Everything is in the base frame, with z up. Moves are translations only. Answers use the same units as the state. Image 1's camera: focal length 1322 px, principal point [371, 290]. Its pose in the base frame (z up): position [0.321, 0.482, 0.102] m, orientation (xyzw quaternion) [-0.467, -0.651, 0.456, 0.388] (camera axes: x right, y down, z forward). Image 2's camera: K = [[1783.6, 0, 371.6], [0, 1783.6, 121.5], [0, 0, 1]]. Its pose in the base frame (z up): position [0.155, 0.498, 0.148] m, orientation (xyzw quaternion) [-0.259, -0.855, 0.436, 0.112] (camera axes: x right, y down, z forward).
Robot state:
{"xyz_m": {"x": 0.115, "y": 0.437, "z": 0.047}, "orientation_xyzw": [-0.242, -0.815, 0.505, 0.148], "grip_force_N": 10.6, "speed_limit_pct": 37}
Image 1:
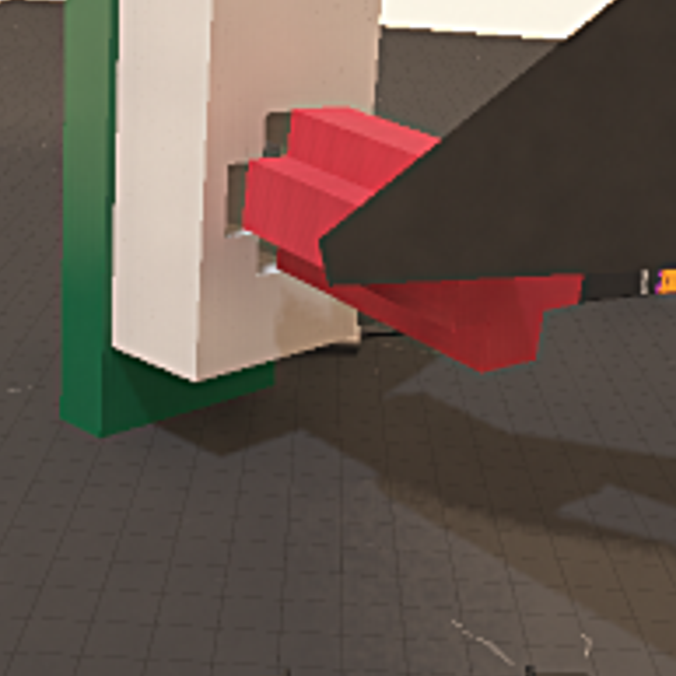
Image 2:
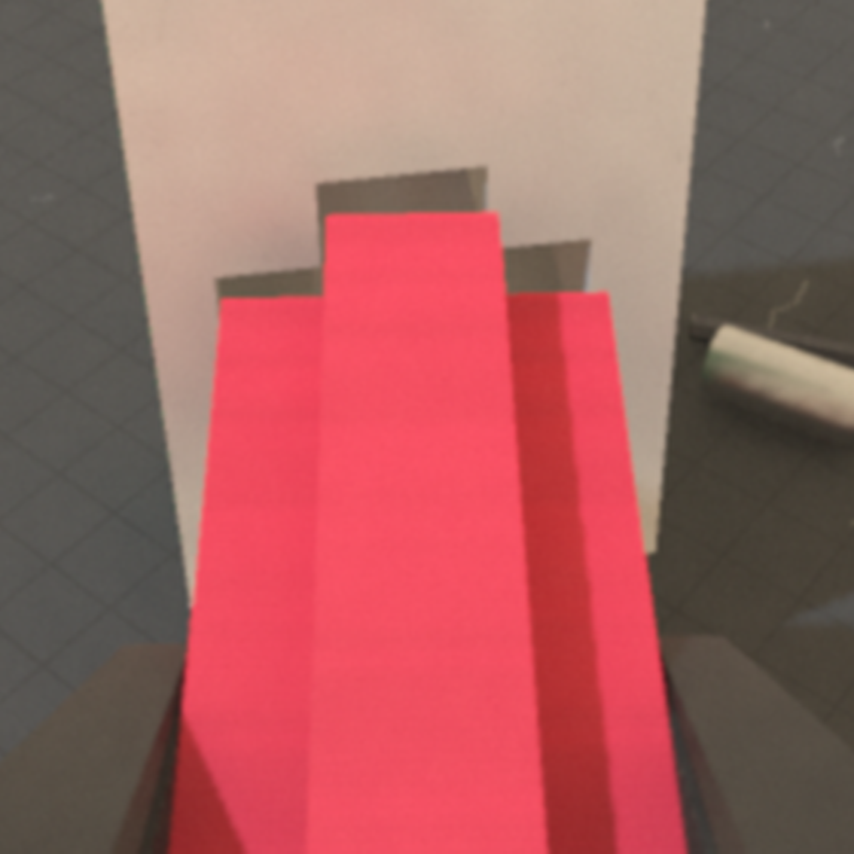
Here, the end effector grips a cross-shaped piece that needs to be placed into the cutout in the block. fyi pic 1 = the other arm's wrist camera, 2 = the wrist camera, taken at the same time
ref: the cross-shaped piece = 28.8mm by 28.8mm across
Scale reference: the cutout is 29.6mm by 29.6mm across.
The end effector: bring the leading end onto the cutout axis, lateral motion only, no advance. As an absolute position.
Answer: {"x": 0.115, "y": 0.437, "z": 0.045}
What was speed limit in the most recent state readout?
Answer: 37%
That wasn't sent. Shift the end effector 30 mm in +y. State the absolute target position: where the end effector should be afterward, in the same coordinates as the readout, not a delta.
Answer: {"x": 0.115, "y": 0.467, "z": 0.047}
